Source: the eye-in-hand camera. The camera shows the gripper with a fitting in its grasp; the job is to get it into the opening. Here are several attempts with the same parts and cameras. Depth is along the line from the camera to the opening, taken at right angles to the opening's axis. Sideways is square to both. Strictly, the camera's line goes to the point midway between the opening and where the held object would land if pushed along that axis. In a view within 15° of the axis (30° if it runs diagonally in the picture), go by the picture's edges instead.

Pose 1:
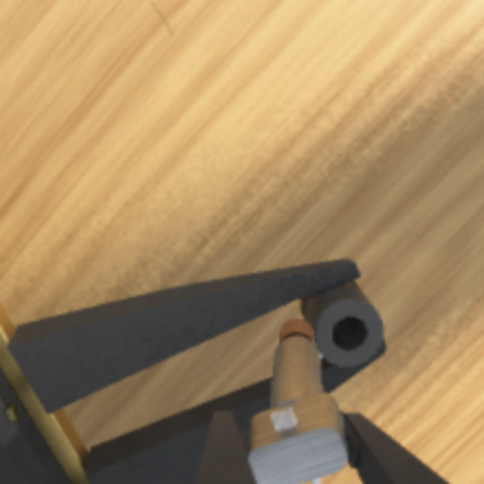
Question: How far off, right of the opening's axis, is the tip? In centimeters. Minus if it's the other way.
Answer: -1.16

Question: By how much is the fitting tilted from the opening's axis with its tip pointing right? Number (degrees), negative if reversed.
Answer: +7

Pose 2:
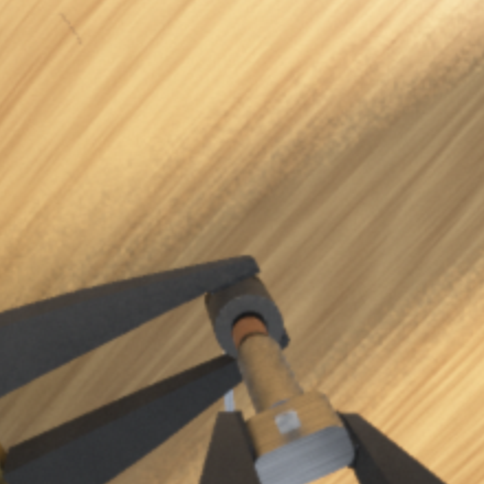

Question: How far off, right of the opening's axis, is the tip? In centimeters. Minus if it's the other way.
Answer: -0.07

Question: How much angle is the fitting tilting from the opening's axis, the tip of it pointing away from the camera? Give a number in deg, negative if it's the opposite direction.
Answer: 0

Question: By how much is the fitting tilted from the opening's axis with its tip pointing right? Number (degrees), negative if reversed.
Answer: 0

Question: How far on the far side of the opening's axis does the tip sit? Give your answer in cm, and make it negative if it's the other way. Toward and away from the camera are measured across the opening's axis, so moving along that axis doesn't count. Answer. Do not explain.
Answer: -0.25

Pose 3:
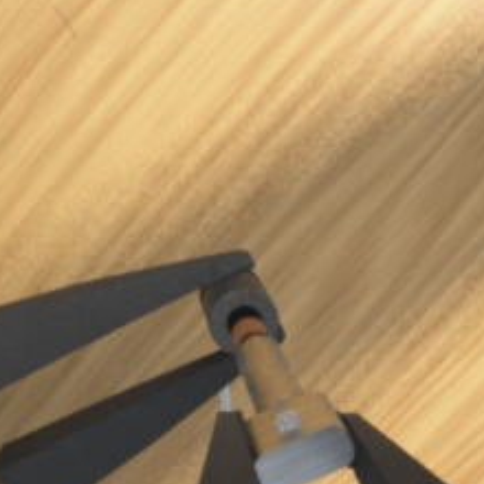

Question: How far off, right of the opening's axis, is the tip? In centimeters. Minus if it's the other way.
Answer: 0.00

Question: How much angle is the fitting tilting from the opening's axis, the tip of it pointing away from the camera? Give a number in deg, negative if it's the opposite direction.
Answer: 0

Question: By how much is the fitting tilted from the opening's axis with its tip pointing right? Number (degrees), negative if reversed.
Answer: 0

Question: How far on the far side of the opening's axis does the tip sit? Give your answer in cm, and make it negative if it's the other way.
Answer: 0.00

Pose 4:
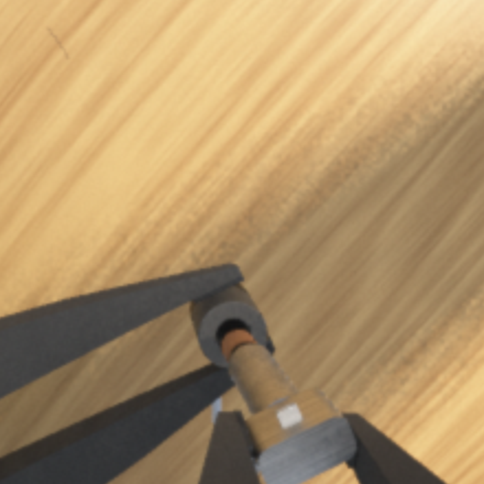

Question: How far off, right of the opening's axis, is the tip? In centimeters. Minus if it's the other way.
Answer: 0.00

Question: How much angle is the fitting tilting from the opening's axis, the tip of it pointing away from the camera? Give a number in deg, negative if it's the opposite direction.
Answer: +1

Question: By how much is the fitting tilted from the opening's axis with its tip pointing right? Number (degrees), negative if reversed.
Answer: -3

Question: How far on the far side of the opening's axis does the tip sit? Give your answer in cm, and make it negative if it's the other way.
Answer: +0.02
